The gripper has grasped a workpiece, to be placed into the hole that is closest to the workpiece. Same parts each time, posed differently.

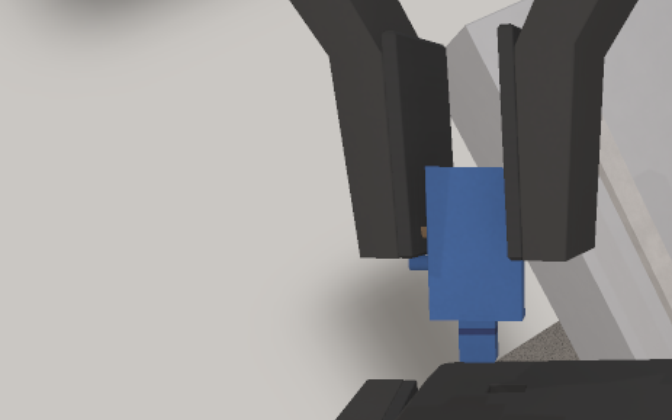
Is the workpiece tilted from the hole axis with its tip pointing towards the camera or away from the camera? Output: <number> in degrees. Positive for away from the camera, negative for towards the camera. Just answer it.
-3
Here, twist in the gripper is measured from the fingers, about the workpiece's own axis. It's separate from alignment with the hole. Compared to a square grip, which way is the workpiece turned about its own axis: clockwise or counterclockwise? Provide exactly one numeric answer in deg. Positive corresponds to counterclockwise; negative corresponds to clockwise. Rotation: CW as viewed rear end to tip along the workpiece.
15
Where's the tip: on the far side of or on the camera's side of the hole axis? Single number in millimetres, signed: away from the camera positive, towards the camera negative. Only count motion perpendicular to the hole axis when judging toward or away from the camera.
-0.7
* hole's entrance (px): [506, 388]
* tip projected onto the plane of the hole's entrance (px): [480, 390]

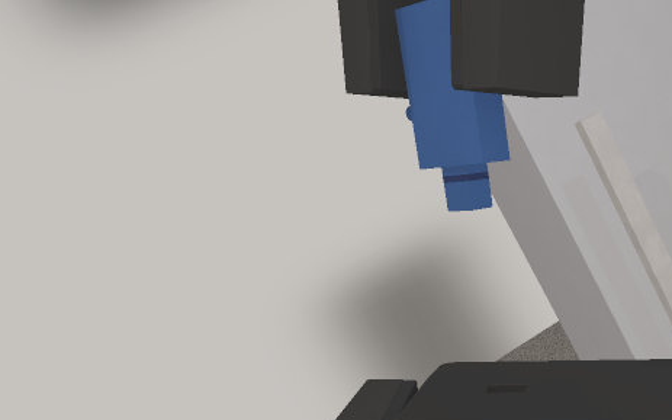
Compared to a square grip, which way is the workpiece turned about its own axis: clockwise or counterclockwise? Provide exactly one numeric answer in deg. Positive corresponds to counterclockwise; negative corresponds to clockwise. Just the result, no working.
0
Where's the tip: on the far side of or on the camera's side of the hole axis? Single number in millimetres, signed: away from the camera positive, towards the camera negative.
1.3
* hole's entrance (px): [506, 388]
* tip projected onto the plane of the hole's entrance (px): [480, 387]

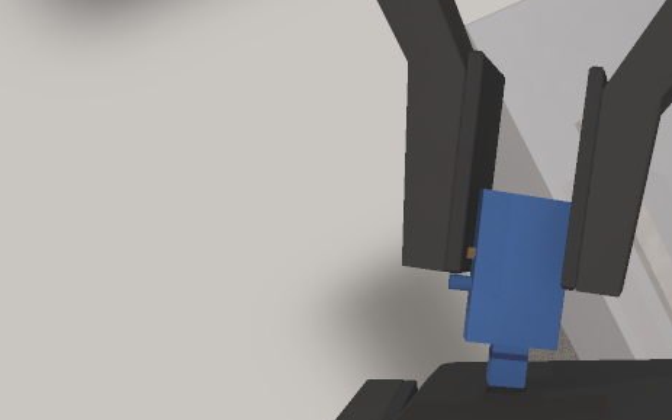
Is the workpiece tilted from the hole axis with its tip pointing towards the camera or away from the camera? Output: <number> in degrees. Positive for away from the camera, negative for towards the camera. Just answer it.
-4
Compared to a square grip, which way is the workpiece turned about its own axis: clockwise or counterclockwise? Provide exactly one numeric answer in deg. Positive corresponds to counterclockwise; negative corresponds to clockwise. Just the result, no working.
18
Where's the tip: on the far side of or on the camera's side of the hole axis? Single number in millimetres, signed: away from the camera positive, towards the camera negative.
-1.9
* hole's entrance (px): [506, 388]
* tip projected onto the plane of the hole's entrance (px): [505, 391]

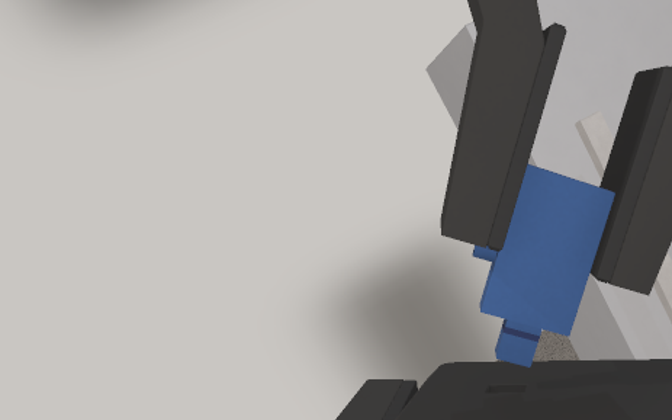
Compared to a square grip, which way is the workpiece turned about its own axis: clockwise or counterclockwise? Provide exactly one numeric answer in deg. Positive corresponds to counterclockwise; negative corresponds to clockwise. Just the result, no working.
-2
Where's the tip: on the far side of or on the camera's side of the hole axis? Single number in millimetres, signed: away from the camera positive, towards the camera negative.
-1.5
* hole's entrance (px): [506, 388]
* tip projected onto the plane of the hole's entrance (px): [513, 390]
